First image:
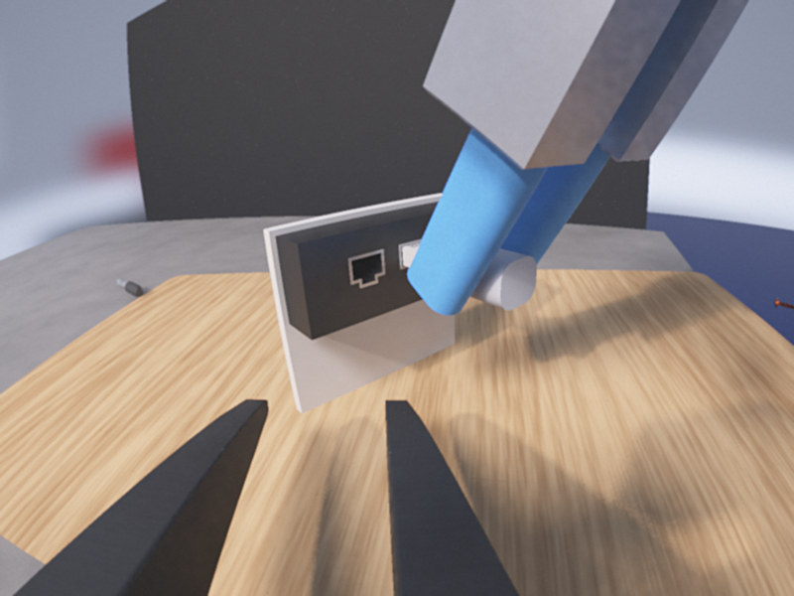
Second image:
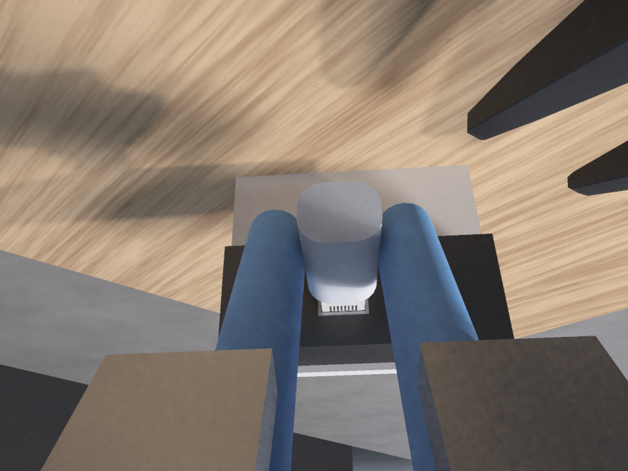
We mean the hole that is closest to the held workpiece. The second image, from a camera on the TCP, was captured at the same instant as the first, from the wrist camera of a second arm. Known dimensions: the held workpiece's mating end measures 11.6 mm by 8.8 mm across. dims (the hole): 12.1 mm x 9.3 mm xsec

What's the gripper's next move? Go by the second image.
It's lined up and straight, so slide it straight in.
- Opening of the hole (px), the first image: [414, 253]
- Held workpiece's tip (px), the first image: [415, 252]
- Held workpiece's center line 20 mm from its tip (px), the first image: [454, 263]
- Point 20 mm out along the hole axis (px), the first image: [454, 264]
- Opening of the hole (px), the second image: [342, 299]
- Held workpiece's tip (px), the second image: [342, 300]
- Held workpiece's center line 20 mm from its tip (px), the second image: [341, 268]
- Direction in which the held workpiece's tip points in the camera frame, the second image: [0.06, 0.49, 0.87]
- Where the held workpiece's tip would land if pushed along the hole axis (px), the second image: [342, 300]
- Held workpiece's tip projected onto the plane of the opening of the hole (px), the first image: [414, 252]
